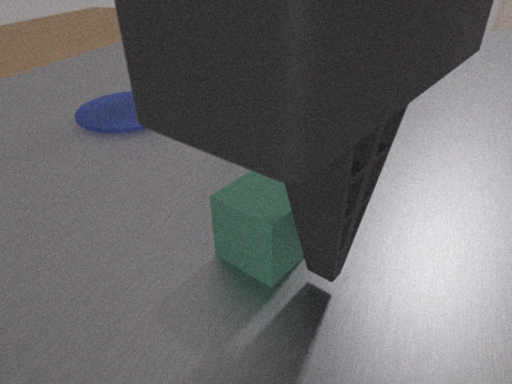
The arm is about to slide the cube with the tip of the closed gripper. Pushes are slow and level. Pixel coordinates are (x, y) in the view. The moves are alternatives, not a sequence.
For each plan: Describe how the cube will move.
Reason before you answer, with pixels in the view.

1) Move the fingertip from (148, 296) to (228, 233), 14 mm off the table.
Center of mass: (264, 223)
Looking along the push, its line passes 15 mm left of the center of mass.
Pushing on the left turns it clockwise.
Answer: It slides, and turns clockwise by about 10° (seen from above).

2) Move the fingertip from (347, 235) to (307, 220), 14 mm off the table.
Center of mass: (264, 223)
Looking along the push, its line passes 20 mm right of the center of mass.
Pushing on the right turns it counterclockwise.
Answer: It slides, and turns counterclockwise by about 20° (seen from above).

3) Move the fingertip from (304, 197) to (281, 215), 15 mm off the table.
Center of mass: (264, 223)
The line of the push goes through the center of mass.
That leaves almost no lever to turn it.
Answer: It slides along with almost no turn.

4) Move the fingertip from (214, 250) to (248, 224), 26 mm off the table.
Center of mass: (264, 223)
The line of the push goes through the center of mass.
That leaves almost no lever to turn it.
Answer: It slides along with almost no turn.

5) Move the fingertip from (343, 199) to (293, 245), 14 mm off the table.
Center of mass: (264, 223)
Looking along the push, its line passes 19 mm left of the center of mass.
Pushing on the left turns it clockwise.
Answer: It slides, and turns clockwise by about 40° (seen from above).

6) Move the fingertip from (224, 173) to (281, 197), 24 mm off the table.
Center of mass: (264, 223)
Looking along the push, its line passes 18 mm left of the center of mass.
Pushing on the left turns it clockwise.
Answer: It slides, and turns clockwise by about 35° (seen from above).
